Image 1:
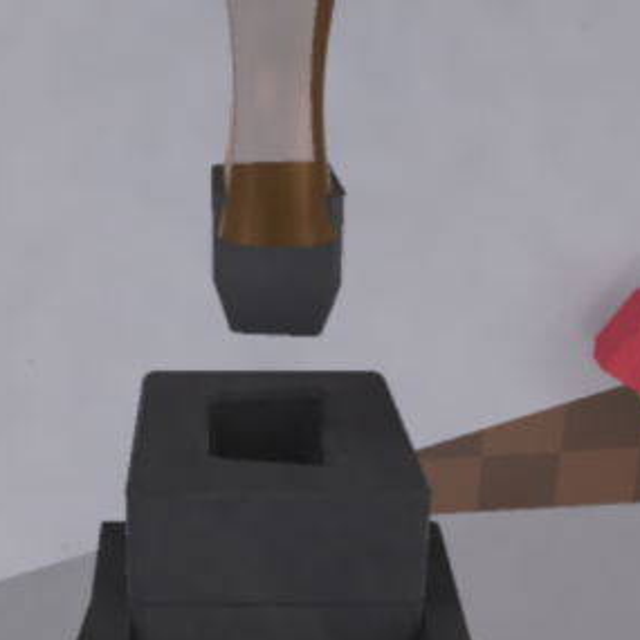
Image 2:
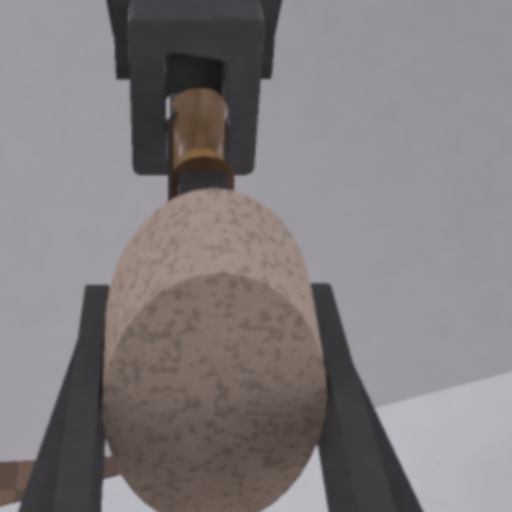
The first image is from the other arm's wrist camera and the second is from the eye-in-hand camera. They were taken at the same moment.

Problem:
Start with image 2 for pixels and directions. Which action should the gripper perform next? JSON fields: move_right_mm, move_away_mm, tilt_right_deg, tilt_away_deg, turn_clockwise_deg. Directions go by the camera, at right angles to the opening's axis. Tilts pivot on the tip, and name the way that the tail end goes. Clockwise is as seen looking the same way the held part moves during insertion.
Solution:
{"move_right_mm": 0.0, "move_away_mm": 0.2, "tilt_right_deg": 0, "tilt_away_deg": 0, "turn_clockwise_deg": 0}
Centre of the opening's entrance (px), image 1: (270, 423)
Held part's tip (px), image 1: (272, 315)
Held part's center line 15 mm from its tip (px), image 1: (275, 124)
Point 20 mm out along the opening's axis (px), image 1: (275, 181)
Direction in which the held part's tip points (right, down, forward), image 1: [0.01, 0.92, 0.40]
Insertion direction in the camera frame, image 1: [0.00, 0.92, 0.40]
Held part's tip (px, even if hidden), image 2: (196, 128)
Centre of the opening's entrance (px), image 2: (194, 102)
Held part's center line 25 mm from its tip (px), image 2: (201, 214)
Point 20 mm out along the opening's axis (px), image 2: (197, 163)
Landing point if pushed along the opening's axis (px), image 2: (194, 101)
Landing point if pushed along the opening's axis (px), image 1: (270, 424)
